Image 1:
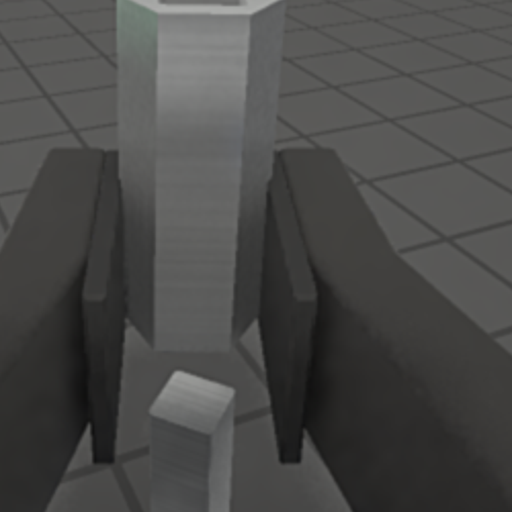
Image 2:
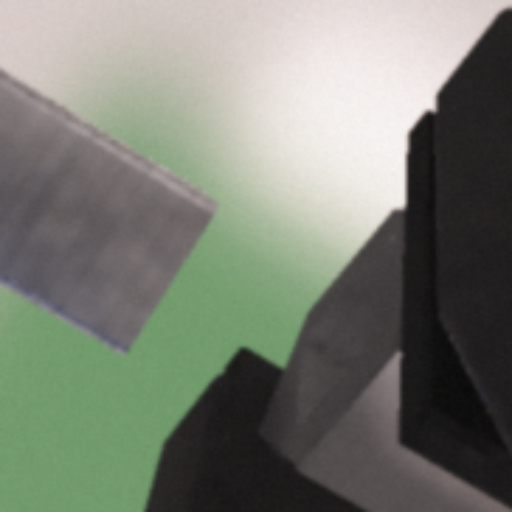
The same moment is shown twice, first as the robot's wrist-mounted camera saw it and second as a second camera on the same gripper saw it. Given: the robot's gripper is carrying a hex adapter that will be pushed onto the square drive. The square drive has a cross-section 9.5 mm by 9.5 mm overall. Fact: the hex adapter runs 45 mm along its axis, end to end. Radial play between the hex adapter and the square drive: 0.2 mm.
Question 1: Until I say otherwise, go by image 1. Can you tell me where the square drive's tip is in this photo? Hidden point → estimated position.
(192, 401)
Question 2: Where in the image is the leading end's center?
(190, 313)
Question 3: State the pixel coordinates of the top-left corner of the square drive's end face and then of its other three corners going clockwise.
(176, 370), (236, 389), (210, 435), (147, 413)
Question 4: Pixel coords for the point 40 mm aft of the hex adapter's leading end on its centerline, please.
(200, 35)
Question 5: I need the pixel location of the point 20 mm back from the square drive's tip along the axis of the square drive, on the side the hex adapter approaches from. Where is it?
(194, 284)
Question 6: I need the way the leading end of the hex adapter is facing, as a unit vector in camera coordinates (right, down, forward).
[-0.02, 0.91, 0.42]
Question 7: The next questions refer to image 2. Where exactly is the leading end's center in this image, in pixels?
(346, 328)
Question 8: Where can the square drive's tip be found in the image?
(163, 268)
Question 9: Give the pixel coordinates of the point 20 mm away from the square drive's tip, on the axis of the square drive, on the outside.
(455, 441)
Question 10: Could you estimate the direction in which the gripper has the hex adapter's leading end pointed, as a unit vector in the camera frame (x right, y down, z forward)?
[-0.80, -0.53, -0.28]
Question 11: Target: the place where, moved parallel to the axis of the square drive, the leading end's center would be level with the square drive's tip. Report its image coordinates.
(177, 227)
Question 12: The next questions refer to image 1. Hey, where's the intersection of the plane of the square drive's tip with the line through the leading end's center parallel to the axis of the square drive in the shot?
(189, 378)
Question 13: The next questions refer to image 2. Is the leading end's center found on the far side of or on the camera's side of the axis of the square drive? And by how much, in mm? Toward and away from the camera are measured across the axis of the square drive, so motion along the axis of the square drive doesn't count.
far side, 4 mm
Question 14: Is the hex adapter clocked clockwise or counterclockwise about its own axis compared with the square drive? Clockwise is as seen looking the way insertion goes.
counterclockwise
